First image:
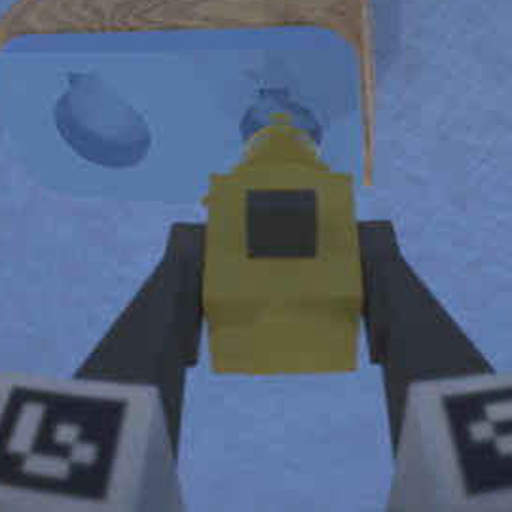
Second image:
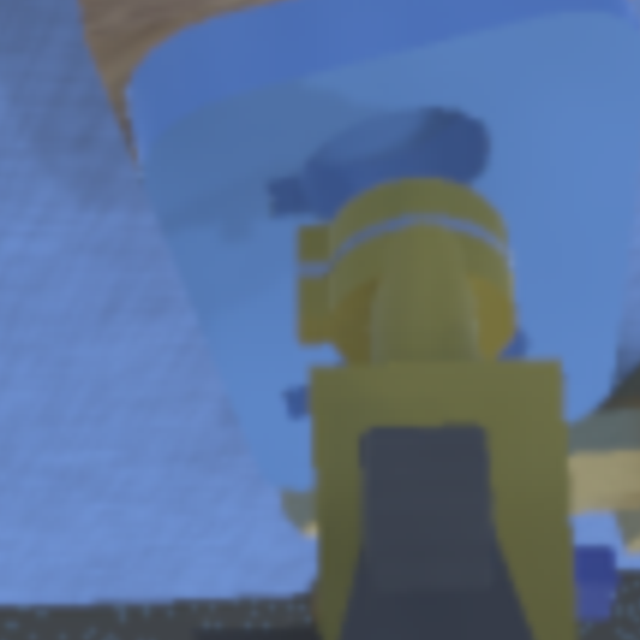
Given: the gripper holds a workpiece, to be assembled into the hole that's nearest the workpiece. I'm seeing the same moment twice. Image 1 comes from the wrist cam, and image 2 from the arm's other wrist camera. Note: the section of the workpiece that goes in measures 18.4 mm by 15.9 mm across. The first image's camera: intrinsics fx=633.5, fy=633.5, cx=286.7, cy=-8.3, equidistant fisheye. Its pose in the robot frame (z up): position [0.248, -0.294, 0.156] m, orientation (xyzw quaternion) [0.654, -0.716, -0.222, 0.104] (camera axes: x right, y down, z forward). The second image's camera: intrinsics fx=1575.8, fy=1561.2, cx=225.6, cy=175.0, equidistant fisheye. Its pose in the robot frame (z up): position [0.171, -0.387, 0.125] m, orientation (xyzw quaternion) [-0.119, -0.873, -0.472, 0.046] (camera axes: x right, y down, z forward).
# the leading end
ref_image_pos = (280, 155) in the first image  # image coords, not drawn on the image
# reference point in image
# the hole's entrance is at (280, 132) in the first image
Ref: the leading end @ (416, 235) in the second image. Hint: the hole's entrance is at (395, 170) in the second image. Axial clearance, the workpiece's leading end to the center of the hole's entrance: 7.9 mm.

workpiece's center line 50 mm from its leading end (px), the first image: (283, 324)
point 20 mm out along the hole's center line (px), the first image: (265, 195)
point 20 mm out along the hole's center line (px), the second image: (454, 360)
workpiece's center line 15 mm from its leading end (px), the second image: (425, 374)
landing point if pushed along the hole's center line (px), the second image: (394, 162)
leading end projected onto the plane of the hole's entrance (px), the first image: (286, 132)
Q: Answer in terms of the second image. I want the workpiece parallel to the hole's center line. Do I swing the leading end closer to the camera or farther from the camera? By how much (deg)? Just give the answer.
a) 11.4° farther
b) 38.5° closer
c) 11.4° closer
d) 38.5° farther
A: c
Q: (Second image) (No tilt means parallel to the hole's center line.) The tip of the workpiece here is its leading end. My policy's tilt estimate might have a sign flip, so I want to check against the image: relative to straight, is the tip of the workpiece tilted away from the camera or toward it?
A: The tip is tilted away from the camera.
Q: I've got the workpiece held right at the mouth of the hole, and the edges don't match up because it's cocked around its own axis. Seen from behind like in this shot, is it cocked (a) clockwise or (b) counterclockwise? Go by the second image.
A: a
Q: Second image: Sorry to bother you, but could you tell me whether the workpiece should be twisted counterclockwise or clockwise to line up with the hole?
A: Counterclockwise
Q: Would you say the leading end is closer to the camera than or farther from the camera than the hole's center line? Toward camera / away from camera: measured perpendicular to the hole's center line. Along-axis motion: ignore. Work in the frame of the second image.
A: closer
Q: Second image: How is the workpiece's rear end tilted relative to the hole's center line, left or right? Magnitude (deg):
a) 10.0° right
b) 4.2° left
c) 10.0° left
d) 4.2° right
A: c
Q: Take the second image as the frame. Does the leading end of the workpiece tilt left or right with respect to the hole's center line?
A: right
